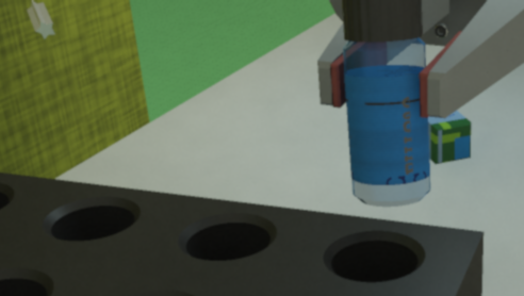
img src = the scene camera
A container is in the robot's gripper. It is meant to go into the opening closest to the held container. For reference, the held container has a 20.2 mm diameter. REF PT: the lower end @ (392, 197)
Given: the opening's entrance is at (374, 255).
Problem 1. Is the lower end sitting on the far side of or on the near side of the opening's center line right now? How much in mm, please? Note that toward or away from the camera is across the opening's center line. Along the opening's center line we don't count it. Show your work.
Lower end at (392, 197), opening at (374, 255)
Gap along the axis ≈ 15.7 mm
Pushed straight in, it lands at (393, 250)
Its miss has a component of 4.3 px to the far side
Scale that way ≈ 1.9 px/mm
Offset = 4.3 / 1.9 = 2.3 mm
Answer: Far side, 2.3 mm

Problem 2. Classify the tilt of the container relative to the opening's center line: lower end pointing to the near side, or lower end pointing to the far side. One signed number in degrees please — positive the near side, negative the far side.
11
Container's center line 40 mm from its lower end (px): (383, 40)
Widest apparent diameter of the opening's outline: 87 px
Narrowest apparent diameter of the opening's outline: 44 px
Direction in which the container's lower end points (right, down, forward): [0.04, 0.95, 0.32]
